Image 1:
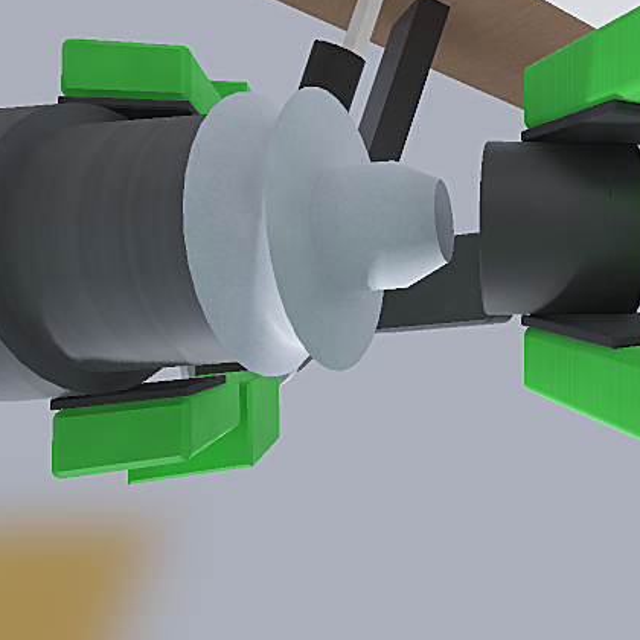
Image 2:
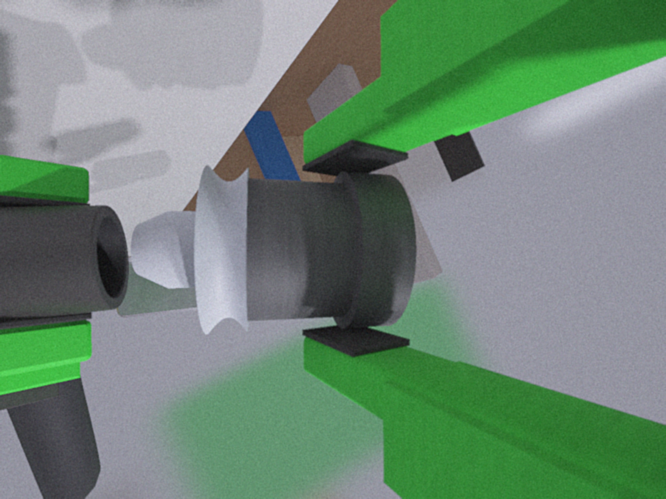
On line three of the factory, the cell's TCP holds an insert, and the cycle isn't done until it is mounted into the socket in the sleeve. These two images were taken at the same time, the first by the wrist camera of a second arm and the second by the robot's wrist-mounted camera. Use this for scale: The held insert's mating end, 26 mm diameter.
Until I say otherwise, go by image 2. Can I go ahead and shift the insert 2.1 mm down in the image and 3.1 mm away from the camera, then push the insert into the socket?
No. Swing the insert's rear end 4.2° up in the image and 4.7° away from the camera, pivoting on its tip. Then make that move, and slide it straight in.
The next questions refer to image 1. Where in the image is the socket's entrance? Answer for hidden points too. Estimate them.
[486, 228]
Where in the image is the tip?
[444, 220]
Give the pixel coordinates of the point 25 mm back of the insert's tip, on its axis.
[322, 230]
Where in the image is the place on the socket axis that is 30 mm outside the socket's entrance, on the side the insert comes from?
[332, 227]
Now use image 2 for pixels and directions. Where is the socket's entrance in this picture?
[113, 257]
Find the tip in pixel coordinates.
[140, 249]
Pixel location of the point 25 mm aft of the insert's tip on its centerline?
[220, 249]
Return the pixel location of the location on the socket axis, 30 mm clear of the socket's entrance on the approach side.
[209, 250]
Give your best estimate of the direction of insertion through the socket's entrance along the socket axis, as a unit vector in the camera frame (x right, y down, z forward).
[-0.95, 0.07, -0.31]
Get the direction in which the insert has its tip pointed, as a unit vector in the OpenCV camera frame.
[-0.97, 0.00, -0.23]
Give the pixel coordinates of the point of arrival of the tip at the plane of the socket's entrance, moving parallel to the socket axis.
[109, 251]
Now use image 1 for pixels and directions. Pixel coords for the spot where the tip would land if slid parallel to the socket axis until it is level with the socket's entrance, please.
[488, 221]
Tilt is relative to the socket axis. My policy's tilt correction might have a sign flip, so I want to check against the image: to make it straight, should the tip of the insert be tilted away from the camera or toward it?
The tip should be tilted away from the camera.
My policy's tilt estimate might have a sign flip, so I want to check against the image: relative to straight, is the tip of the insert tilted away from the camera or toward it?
The tip is tilted toward the camera.
